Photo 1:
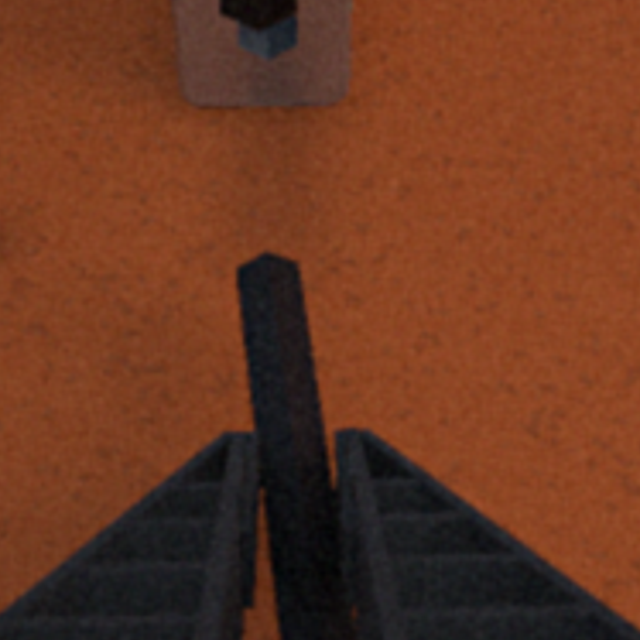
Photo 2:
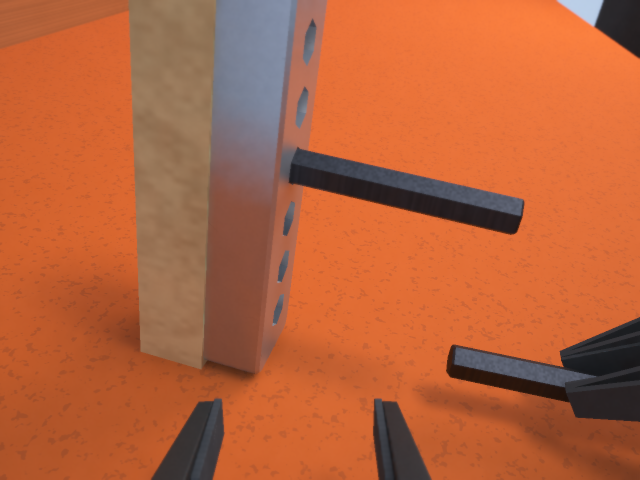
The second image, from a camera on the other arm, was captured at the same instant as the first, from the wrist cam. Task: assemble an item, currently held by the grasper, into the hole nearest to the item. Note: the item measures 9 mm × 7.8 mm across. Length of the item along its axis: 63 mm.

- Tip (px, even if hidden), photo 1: (267,274)
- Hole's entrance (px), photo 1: (267,31)
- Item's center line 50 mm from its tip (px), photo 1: (314,616)
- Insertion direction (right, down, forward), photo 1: [-0.03, -0.81, 0.58]
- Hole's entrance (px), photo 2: (278,309)
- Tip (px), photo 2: (449,360)
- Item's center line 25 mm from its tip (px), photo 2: (546,380)
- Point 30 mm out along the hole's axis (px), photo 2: (386,339)
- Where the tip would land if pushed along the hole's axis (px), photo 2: (277,313)
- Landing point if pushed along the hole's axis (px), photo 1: (265,37)
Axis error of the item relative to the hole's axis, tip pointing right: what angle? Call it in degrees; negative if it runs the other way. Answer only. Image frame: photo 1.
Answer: -5
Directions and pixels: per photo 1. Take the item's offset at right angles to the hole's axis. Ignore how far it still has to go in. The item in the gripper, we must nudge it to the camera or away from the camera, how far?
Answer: To the camera, 1.0 mm.
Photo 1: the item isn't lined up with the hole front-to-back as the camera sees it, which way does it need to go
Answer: forward, toward the camera
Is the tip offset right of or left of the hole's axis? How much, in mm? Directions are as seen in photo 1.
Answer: Left, 0.3 mm
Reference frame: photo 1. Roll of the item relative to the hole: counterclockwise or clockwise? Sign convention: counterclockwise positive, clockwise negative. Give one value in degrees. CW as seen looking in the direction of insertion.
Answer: 0
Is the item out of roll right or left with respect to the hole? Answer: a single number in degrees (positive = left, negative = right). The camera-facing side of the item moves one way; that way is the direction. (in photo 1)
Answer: 0
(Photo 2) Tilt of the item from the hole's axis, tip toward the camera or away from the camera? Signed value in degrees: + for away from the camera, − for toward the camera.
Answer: -4
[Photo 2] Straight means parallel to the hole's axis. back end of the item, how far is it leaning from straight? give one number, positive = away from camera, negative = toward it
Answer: +4°
